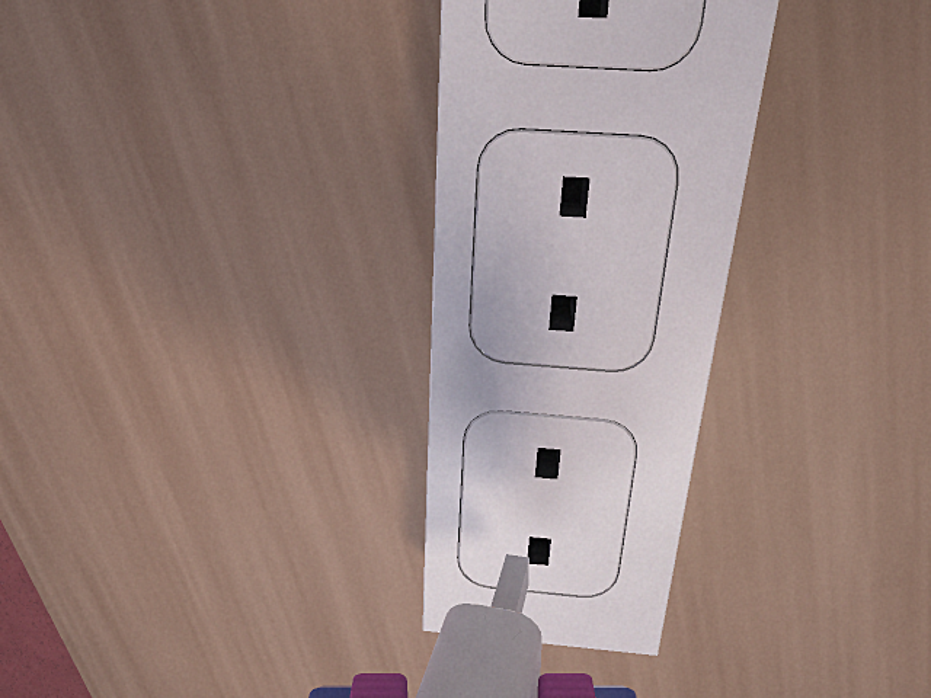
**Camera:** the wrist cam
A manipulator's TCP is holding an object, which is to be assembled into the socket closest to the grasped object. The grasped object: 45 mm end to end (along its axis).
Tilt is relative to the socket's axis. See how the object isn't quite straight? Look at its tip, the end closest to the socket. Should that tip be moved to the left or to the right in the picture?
Left
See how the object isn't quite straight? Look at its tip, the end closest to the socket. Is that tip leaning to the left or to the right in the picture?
Right
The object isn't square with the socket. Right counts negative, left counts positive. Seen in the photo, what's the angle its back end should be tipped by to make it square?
-9°
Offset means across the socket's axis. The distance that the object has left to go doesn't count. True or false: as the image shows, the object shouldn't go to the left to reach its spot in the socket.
True
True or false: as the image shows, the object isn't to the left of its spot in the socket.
False
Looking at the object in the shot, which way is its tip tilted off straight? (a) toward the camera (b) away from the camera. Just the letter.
a
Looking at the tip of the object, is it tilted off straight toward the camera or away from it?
Toward
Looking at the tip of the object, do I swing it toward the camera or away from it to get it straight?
Away
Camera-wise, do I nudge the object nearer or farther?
nearer
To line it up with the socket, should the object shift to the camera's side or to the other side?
the camera's side
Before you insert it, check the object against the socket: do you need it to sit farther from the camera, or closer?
Closer
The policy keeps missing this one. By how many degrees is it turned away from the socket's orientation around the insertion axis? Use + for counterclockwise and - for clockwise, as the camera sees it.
3°
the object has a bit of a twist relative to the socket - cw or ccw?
ccw
